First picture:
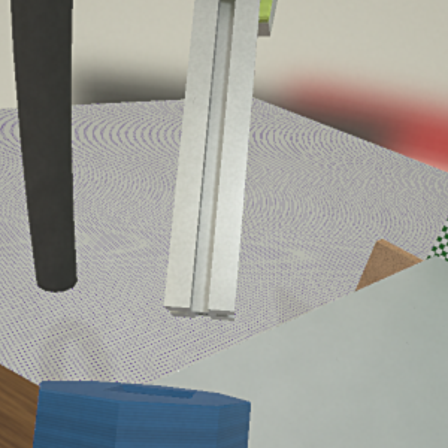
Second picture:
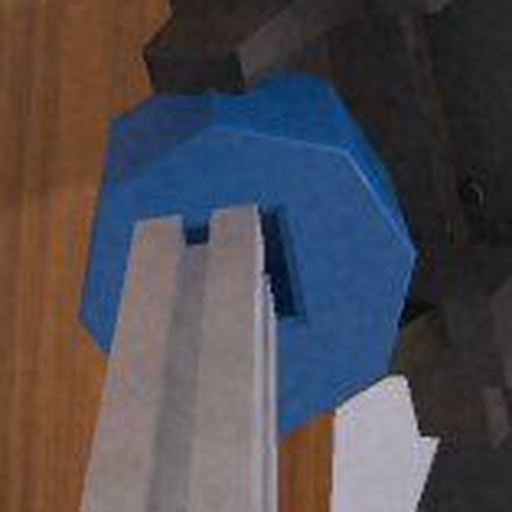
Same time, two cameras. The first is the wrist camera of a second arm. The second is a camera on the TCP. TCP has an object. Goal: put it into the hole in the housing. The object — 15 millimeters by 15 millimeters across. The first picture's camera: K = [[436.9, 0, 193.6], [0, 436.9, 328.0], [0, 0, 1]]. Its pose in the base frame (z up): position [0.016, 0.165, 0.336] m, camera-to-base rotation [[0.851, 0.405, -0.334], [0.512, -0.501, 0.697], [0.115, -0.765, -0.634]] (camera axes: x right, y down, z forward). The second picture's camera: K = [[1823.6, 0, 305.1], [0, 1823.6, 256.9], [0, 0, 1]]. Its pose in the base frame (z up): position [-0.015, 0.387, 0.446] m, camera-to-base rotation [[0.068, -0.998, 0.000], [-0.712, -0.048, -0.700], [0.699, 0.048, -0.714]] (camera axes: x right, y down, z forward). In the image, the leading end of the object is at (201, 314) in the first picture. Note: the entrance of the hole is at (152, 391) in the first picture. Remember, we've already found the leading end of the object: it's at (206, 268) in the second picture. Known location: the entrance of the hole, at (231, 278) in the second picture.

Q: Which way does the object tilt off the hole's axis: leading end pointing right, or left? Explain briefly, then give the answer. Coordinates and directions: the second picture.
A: Leading end at (206, 268)
50 mm back along its center line: (190, 454)
If it were straight, that would be at (211, 449)
The difference has a component of 21.6 px left
At about 10.15 px/mm, that's 21.6 / 10.15 = 2.1 mm
Its tail end leans asin(2.1 / 50) = 2° that way, so its leading end points right
Final answer: Right
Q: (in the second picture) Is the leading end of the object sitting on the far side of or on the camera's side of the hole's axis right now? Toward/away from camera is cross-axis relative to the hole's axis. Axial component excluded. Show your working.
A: The second picture: leading end at (206, 268), hole at (231, 278)
The first picture: leading end at (201, 314), hole at (152, 391)
Let g be the gap along the axis, d the offset away from the second picture's camera, and s the offset to the right in the second picture
s ≈ -3.2 mm
In the second picture it looks -1.5 mm out along the axis: 0.36 g + 0.93 d + 0.02 s = -1.5
In the first picture it looks 18.3 mm out along the axis: 1.0 g + 0.02 d - 0.08 s = 18.3
Solving: g = 18.2 mm, d = -8.6 mm
Final answer: Camera's side
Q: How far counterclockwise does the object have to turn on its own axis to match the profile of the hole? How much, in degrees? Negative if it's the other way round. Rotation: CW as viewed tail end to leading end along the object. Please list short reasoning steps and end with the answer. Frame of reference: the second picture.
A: Across its leading end, its midline runs from (146, 277) to (265, 260)
Matched to the hole, that would run from (147, 278) to (265, 258)
So it's rolled about 2° clockwise
Final answer: +2
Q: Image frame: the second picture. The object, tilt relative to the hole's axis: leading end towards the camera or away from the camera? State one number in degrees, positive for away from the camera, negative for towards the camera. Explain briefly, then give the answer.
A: If it were straight, the object would be seen about 21° from end-on
It's seen about 22° from end-on
Its tail end leans 22 - 21 = 1° away from the camera, so its leading end points towards the camera
Final answer: -1
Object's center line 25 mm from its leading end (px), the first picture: (210, 209)
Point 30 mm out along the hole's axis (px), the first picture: (165, 258)
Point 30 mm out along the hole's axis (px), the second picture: (237, 369)
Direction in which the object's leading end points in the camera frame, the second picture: [-0.02, -0.36, 0.93]
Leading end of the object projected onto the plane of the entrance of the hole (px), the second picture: (204, 219)
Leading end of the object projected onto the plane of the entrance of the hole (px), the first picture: (194, 394)
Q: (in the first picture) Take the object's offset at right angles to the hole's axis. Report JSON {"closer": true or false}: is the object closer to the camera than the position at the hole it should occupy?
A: {"closer": false}
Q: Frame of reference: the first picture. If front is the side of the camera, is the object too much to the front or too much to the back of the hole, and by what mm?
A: Too much to the back, 1.0 mm.
